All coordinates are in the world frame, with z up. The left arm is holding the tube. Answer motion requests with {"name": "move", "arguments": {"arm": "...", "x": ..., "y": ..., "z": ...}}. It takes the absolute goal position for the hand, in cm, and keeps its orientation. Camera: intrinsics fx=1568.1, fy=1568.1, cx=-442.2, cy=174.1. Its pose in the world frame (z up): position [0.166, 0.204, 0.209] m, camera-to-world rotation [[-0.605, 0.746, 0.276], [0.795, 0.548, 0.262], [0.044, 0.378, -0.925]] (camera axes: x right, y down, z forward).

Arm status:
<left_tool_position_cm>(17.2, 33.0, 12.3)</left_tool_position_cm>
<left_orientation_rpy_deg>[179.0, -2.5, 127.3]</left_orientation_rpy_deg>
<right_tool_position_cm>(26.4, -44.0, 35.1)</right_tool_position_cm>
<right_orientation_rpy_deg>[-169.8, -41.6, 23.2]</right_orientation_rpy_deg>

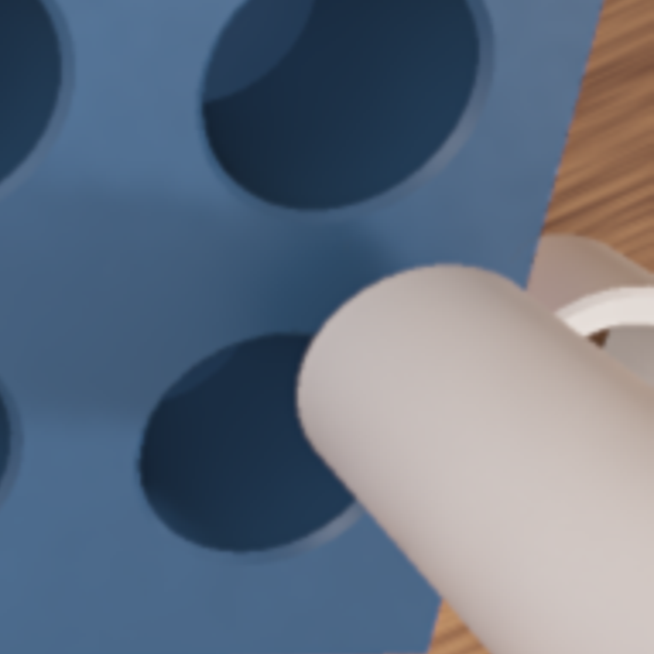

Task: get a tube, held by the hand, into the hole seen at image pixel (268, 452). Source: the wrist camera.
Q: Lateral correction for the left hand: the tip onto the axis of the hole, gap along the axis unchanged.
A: {"name": "move", "arguments": {"arm": "left", "x": 19.0, "y": 33.0, "z": 12.3}}
